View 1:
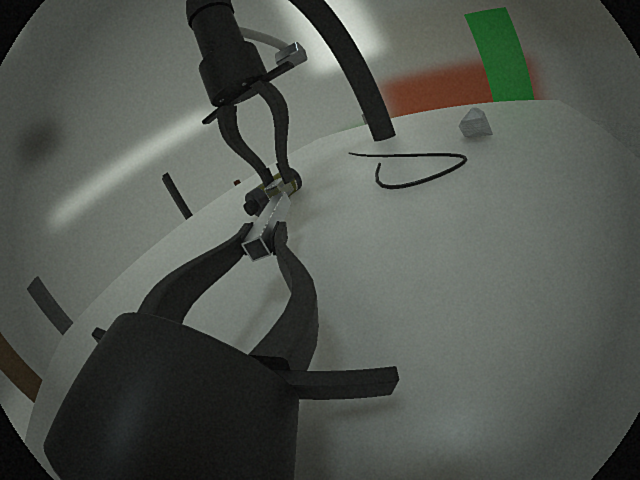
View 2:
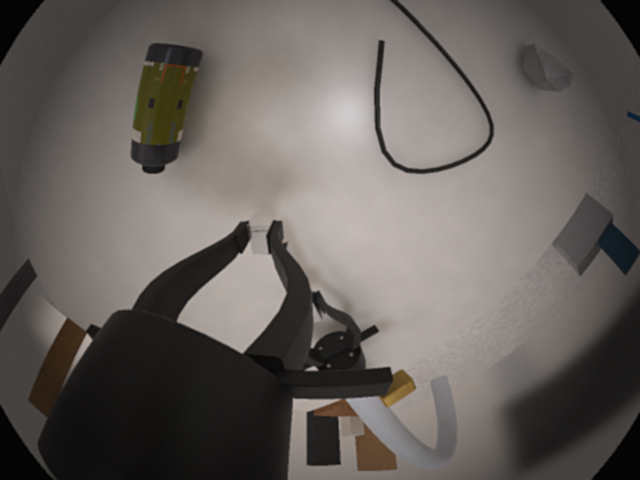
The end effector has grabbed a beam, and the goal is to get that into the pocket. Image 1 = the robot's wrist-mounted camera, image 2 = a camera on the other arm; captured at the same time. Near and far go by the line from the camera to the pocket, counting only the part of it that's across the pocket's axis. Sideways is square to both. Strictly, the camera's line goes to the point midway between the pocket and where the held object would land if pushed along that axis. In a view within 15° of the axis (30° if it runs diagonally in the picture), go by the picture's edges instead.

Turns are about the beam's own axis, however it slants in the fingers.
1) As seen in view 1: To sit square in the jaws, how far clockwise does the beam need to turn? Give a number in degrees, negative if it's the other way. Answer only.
21
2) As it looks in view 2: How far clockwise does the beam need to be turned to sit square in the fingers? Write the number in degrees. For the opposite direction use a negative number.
-21
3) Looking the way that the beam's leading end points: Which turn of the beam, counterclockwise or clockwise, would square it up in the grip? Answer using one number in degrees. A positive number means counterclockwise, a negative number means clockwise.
-21
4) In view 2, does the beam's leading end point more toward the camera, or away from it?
Toward
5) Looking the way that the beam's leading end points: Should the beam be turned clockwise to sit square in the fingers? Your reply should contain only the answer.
Yes
